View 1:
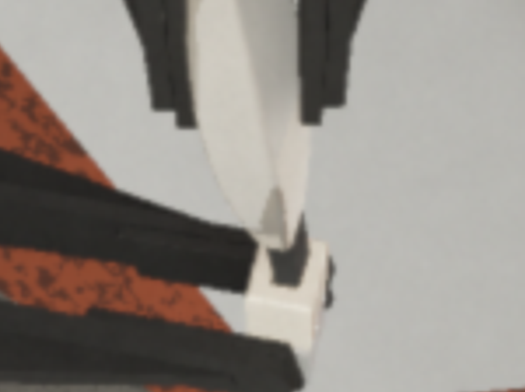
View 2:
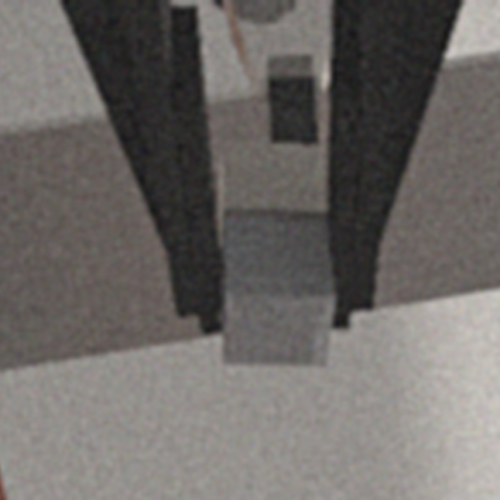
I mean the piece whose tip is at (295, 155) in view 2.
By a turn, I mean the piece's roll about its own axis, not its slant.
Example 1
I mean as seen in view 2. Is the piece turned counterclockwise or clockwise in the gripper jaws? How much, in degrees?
Counterclockwise, 16.9 degrees
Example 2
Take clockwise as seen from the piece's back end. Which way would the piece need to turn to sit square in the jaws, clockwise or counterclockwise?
Counterclockwise
